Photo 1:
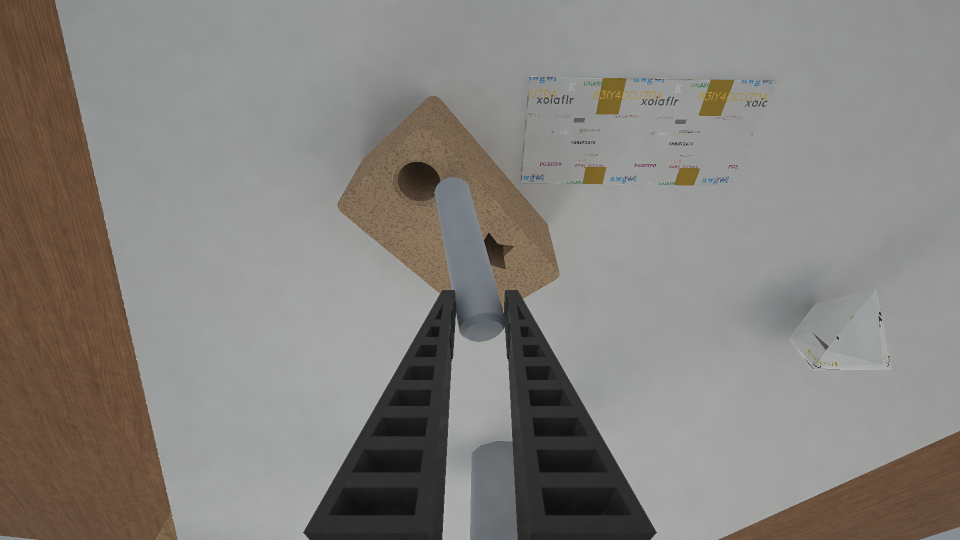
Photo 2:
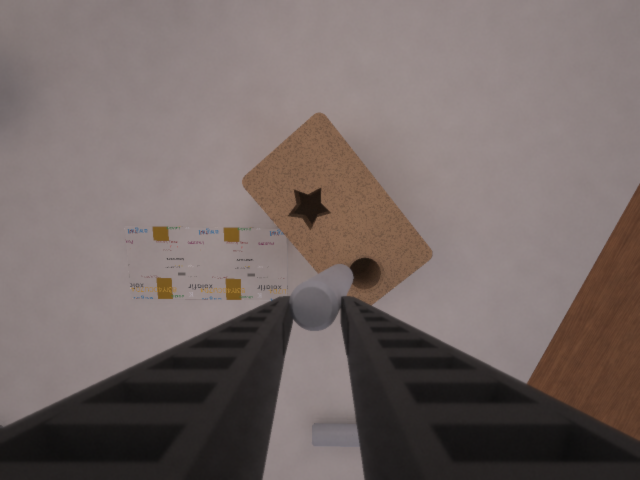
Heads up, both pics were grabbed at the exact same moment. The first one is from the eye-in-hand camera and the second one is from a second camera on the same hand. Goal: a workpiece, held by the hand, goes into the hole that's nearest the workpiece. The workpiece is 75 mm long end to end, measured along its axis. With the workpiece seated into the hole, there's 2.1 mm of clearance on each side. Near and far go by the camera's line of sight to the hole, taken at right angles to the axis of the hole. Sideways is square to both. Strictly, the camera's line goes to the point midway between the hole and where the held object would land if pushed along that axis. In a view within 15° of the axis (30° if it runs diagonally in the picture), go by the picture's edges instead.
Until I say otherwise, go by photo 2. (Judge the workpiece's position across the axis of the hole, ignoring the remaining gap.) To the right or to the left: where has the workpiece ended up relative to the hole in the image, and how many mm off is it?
To the left, 14.0 mm
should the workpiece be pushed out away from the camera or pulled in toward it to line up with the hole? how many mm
pushed out away from the camera, 6.2 mm
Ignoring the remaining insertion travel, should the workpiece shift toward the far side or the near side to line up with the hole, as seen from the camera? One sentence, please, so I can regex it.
It should shift toward the far side.
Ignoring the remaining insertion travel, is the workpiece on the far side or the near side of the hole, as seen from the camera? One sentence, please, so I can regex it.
It is on the near side.
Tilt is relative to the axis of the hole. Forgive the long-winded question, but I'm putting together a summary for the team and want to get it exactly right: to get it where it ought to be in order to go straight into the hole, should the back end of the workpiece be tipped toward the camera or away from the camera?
Away
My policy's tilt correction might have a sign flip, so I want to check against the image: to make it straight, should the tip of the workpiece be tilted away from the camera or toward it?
The tip should be tilted toward the camera.
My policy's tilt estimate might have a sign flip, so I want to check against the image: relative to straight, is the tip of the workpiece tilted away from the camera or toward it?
The tip is tilted away from the camera.
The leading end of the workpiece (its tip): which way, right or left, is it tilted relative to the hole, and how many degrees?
Right, 6°
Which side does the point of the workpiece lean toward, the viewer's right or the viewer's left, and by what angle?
The viewer's right, 6°
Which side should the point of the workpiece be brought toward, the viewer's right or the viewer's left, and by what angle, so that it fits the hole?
The viewer's left, 6°
